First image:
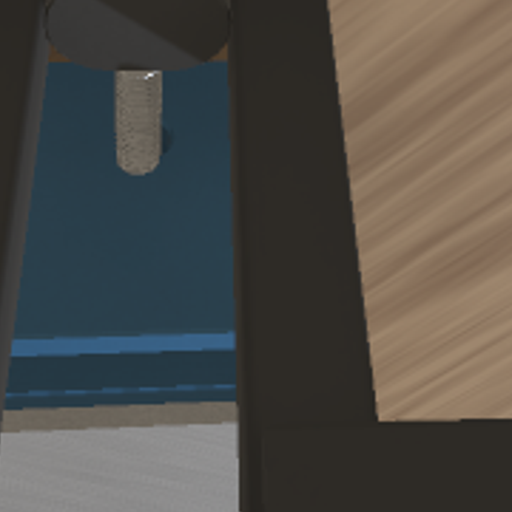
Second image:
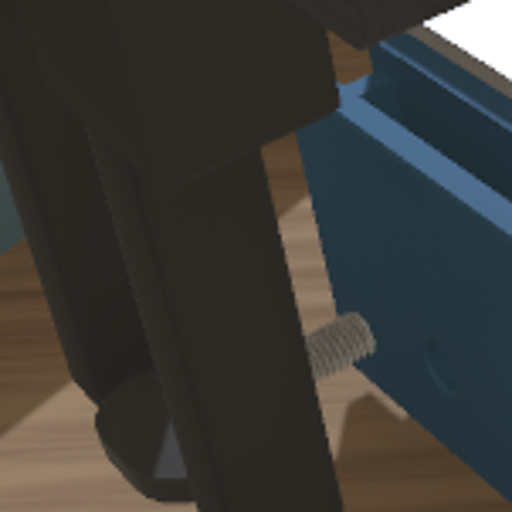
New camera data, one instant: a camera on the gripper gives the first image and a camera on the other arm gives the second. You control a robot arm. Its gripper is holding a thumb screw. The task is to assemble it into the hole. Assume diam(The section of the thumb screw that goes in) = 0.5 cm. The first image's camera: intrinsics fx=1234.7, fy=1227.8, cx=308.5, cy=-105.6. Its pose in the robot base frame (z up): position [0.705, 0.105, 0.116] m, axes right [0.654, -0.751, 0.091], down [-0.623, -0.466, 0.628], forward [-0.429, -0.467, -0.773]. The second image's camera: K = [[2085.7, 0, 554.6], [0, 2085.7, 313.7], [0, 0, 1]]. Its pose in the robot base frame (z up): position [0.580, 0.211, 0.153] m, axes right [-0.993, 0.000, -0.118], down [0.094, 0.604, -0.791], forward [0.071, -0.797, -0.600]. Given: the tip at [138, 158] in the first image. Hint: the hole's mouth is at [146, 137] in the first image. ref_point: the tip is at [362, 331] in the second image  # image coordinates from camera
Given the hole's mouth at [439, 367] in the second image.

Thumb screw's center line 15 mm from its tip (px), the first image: [138, 64]
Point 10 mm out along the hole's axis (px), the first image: [146, 81]
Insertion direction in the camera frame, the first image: [-0.09, 0.78, 0.62]
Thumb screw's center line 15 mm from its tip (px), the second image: [237, 399]
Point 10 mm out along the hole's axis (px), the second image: [361, 409]
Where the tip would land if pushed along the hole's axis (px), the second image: [429, 297]
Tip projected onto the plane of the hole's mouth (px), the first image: [138, 203]

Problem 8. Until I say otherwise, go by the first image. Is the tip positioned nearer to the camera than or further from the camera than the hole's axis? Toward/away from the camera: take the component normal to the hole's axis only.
Nearer

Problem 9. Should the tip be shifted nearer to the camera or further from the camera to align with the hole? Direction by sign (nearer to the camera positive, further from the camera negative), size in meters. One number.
-0.0100

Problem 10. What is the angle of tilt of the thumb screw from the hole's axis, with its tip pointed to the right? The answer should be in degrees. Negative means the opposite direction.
0

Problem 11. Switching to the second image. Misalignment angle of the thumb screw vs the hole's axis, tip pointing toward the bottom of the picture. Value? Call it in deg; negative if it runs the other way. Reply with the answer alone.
-1
